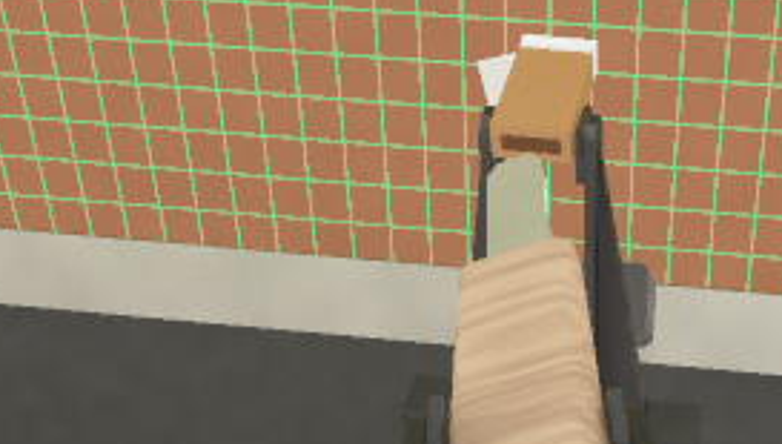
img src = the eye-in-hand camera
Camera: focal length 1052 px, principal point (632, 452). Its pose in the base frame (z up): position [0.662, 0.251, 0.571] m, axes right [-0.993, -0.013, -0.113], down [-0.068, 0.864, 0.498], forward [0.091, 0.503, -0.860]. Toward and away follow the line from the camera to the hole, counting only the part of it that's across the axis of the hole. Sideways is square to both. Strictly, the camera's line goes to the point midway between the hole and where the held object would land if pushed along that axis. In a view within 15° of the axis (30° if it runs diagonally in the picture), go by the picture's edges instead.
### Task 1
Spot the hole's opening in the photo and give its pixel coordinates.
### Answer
(530, 144)
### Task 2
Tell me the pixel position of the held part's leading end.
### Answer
(515, 160)
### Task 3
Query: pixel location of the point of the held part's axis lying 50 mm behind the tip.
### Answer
(519, 247)
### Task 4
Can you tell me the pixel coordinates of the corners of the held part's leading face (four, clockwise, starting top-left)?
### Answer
(497, 163), (531, 152), (532, 157), (499, 167)
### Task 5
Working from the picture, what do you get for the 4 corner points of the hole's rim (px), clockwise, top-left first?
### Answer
(499, 134), (560, 139), (561, 155), (501, 149)
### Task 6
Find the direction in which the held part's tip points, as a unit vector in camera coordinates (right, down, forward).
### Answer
[-0.11, -0.58, 0.81]
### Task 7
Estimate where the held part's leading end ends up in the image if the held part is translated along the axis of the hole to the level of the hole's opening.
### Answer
(527, 123)
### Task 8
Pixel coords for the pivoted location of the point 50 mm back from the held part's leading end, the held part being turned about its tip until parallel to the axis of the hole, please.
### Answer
(467, 300)
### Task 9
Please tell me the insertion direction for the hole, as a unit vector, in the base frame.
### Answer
[-0.02, -0.35, -0.94]
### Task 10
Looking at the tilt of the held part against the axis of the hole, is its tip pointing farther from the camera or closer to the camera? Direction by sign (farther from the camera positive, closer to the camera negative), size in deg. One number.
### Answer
19
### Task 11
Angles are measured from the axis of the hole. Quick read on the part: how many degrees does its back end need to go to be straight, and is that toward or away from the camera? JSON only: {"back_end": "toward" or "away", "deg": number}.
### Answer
{"back_end": "away", "deg": 19}
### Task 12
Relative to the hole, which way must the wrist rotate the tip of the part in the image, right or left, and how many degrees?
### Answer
Right, 7 degrees
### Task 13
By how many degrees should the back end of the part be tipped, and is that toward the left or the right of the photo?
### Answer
7°, toward the left.
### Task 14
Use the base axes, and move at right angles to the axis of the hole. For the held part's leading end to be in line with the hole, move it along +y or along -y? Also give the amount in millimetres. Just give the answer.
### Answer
+y, 5.8 mm
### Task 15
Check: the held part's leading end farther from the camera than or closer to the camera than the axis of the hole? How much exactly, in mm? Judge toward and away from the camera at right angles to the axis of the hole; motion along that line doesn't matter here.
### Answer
Closer, 5.7 mm
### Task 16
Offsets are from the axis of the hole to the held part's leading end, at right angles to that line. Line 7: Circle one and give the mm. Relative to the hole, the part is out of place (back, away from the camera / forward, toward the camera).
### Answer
Forward, toward the camera, 5.7 mm
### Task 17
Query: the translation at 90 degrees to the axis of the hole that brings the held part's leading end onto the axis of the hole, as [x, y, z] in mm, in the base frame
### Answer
[-0.1, 5.8, -2.2]
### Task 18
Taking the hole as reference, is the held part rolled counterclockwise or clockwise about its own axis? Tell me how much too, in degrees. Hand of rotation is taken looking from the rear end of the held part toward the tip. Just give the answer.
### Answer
Counterclockwise, 17 degrees
